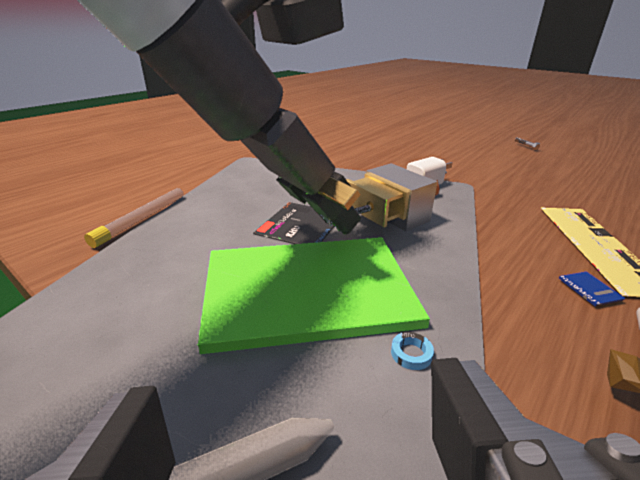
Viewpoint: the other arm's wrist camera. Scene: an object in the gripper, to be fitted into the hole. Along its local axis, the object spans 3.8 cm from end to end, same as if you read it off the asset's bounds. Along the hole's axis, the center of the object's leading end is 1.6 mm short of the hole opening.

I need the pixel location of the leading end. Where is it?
(368, 208)
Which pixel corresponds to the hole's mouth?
(370, 206)
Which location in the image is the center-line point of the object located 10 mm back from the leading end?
(359, 210)
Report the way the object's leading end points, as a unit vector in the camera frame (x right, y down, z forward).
[0.86, -0.26, 0.44]
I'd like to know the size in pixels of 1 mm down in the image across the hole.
1.2
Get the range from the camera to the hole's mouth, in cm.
32.8 cm
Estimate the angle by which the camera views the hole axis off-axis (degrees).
50.4
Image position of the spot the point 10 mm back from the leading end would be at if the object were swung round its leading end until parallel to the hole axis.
(359, 211)
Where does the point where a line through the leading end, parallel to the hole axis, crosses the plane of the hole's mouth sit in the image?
(370, 207)
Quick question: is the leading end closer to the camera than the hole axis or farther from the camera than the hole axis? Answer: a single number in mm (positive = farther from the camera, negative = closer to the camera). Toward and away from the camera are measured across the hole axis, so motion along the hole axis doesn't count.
+0.6
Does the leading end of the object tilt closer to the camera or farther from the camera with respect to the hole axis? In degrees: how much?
Unclear from this view: probably between 27.0 degrees closer and 1.0 degrees farther. A closer look or another angle would help.
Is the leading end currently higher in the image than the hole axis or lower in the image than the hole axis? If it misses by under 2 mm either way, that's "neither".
neither
